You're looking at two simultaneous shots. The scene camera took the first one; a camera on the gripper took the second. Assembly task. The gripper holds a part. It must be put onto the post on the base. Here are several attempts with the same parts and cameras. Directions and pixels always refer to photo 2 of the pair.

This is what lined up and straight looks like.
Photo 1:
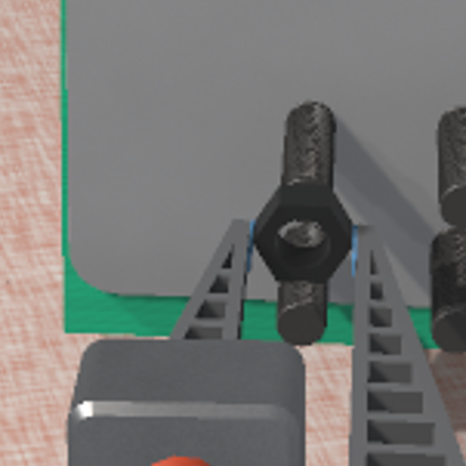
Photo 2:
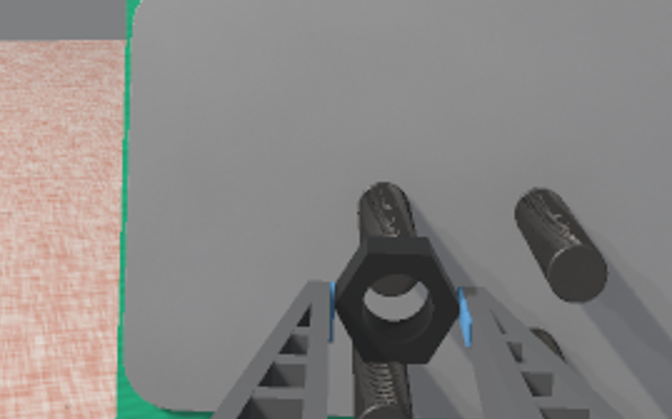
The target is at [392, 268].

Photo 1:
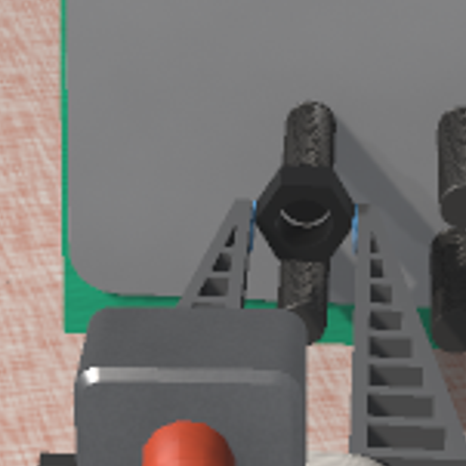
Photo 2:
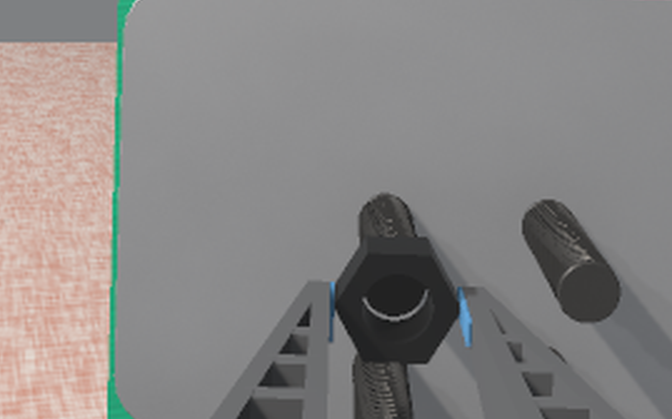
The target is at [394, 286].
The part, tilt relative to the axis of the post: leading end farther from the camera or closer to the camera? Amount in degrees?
0 deg
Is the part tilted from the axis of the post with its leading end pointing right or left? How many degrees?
0 deg

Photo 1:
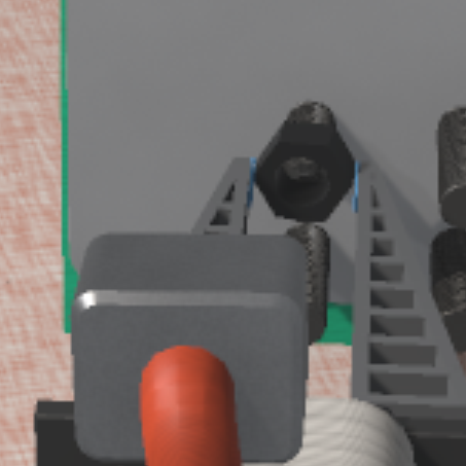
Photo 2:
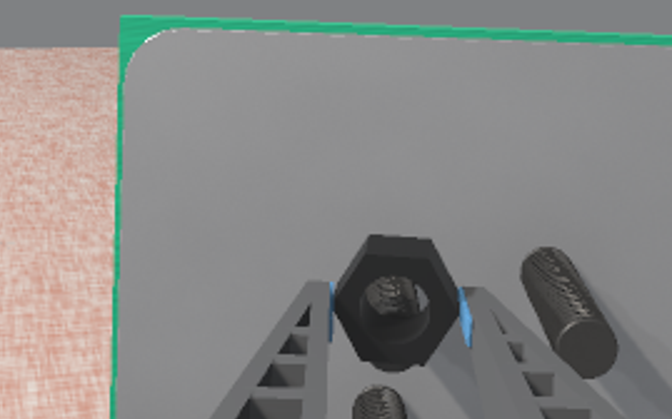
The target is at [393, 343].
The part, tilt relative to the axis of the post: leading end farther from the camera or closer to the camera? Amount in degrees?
closer, 1 deg
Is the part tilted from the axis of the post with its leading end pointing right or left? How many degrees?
right, 7 deg

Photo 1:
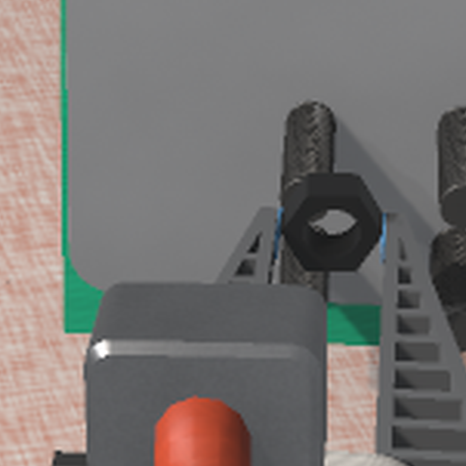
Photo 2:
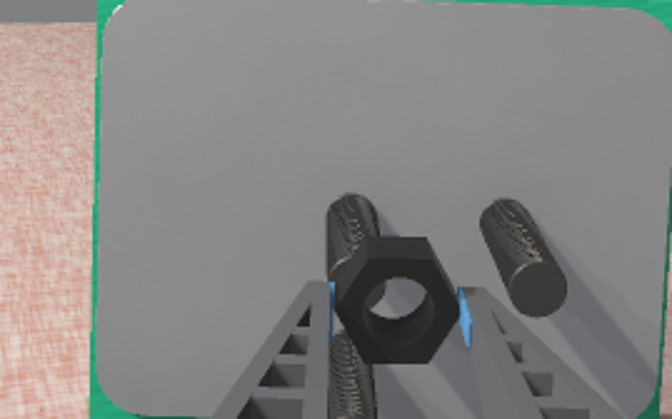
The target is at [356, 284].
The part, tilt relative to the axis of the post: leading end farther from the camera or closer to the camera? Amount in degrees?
closer, 3 deg
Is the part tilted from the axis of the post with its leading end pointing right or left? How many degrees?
left, 1 deg

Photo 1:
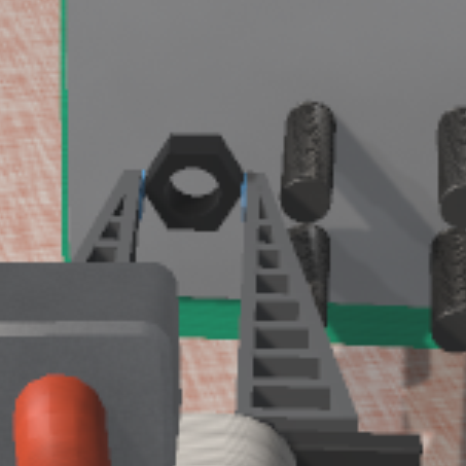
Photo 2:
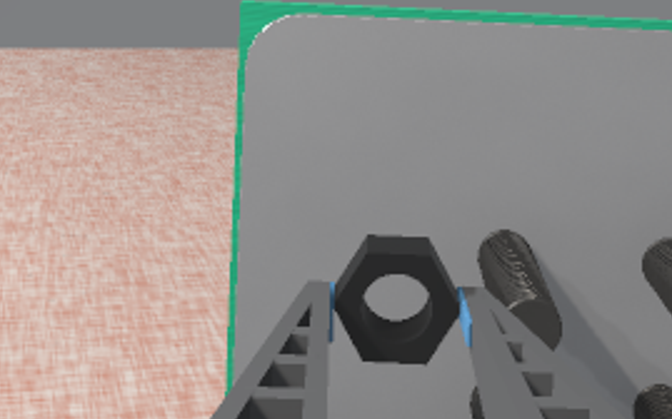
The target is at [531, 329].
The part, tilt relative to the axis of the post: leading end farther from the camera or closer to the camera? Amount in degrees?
0 deg
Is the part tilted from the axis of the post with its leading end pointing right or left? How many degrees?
0 deg

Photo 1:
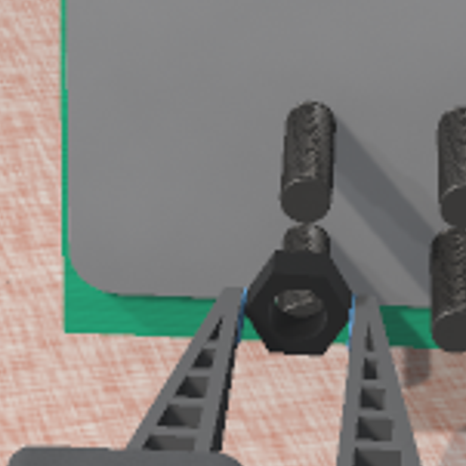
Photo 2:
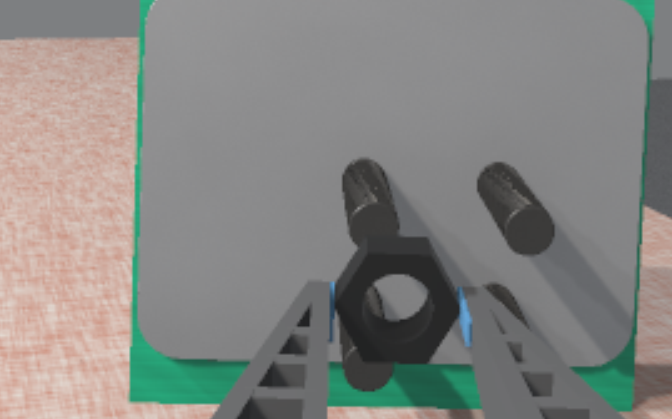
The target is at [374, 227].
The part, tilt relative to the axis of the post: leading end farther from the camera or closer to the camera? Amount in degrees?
farther, 1 deg
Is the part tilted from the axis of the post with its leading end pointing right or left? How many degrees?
right, 2 deg
